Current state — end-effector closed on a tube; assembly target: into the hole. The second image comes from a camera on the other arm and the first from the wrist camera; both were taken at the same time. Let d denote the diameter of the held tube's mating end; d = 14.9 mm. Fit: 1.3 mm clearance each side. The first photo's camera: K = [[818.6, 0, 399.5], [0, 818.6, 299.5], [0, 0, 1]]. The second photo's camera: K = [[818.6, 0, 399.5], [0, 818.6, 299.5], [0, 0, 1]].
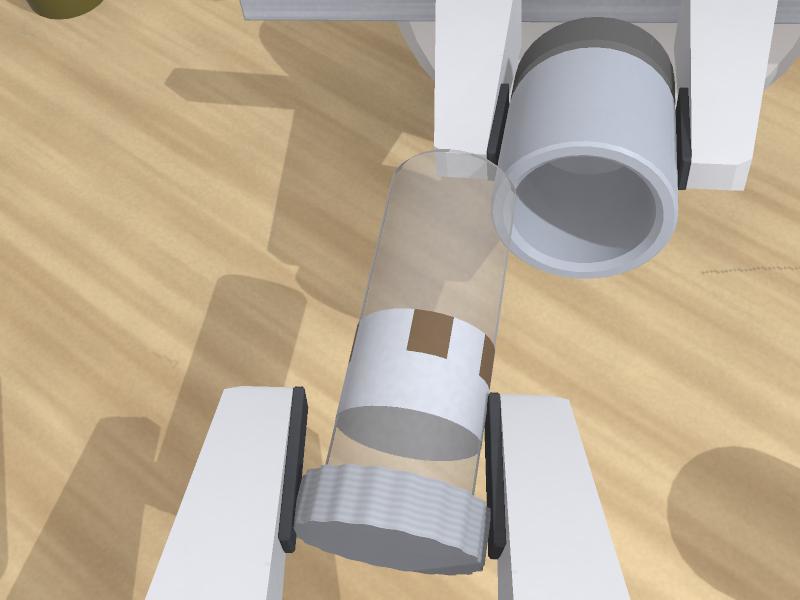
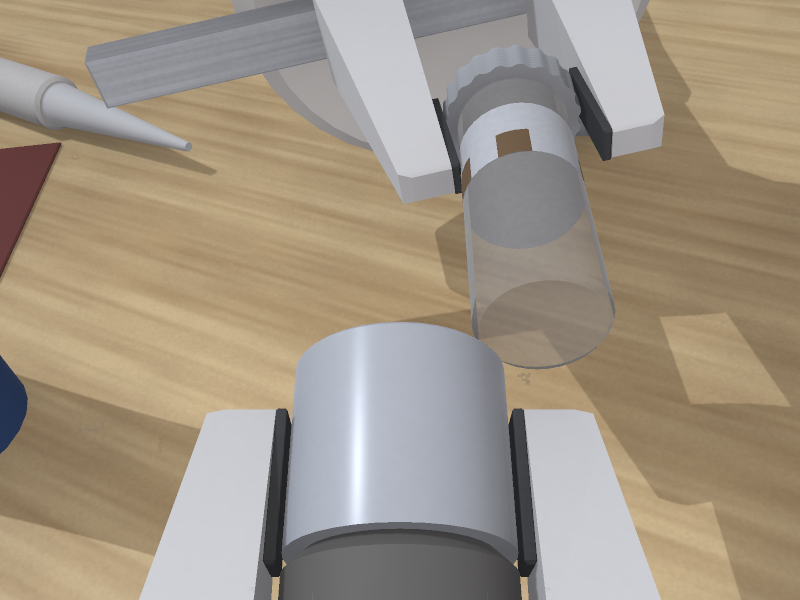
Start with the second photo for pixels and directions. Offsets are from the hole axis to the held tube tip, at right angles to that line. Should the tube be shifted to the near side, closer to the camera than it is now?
No
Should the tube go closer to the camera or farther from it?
Farther
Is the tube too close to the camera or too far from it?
Too close
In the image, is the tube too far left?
No
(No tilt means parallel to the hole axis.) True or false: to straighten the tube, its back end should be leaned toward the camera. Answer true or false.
true
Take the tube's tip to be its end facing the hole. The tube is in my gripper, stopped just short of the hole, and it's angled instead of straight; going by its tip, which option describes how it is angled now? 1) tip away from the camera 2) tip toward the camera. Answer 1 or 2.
2
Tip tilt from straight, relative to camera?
13° toward the camera.
